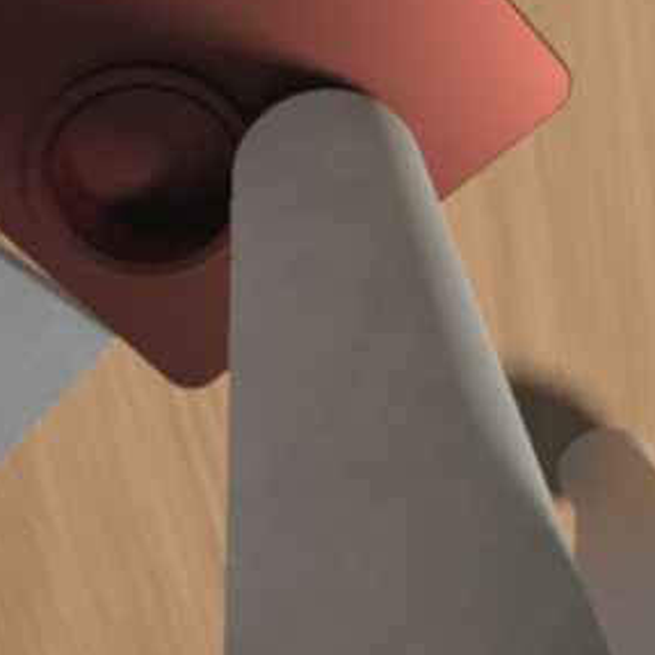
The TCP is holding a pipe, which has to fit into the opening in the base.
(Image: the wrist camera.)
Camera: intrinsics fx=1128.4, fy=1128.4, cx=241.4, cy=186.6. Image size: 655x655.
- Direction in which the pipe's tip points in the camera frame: [0.00, -0.41, 0.91]

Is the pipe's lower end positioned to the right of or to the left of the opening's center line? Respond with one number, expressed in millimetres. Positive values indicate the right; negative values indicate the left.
26.9

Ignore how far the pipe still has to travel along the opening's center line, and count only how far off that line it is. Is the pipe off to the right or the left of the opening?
It's off to the right.
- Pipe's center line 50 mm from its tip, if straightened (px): (359, 368)
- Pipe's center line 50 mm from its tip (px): (359, 368)
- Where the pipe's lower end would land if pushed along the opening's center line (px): (326, 176)
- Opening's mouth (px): (145, 183)
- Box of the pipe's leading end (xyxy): [233, 90, 422, 263]
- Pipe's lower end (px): (327, 179)

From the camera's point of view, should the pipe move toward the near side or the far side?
Toward the far side.

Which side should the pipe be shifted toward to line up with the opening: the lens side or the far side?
the far side
